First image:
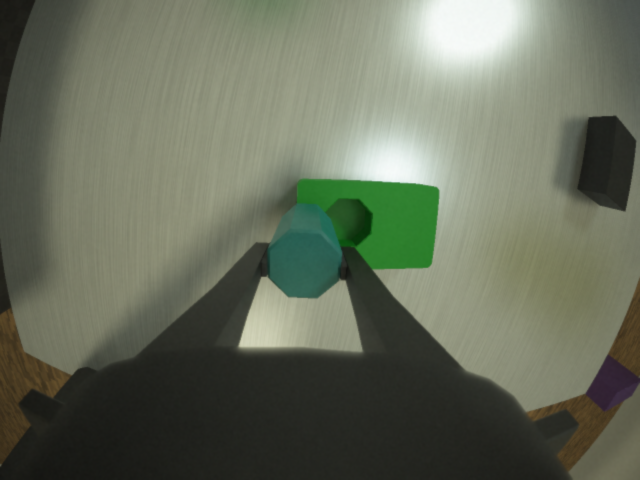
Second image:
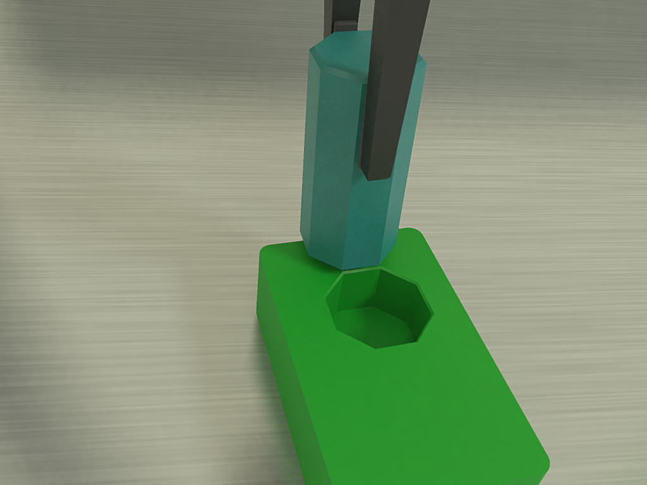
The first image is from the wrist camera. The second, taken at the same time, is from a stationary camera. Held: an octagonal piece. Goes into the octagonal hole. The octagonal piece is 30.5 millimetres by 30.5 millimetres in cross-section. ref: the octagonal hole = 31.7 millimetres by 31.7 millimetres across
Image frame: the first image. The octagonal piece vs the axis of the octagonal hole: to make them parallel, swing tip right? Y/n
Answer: no
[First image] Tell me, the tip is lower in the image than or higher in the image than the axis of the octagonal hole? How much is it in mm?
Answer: lower, 1 mm
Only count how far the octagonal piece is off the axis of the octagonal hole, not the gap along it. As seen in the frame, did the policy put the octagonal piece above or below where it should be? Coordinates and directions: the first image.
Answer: Below
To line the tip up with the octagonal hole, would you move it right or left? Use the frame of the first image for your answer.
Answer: right
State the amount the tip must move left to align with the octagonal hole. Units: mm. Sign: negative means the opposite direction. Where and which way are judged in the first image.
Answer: -28
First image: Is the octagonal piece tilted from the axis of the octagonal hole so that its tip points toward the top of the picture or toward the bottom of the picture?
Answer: up
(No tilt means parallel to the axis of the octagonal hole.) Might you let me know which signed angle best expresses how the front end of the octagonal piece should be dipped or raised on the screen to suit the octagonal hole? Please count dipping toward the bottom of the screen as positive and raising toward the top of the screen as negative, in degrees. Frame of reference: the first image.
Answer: +2°
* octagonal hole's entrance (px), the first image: [348, 223]
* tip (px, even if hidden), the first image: [305, 227]
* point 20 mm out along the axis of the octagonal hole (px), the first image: [354, 229]
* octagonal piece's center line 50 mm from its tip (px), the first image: [304, 252]
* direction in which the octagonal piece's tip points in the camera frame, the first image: [-0.03, -0.28, 0.96]
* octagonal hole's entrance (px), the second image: [378, 305]
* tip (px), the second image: [347, 240]
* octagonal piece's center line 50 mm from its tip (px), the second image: [361, 111]
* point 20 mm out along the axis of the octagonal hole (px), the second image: [389, 260]
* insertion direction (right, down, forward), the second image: [-0.10, 0.73, 0.68]
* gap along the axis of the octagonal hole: 3 mm
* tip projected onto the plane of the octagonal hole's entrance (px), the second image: [346, 246]
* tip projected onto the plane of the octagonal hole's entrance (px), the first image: [305, 226]
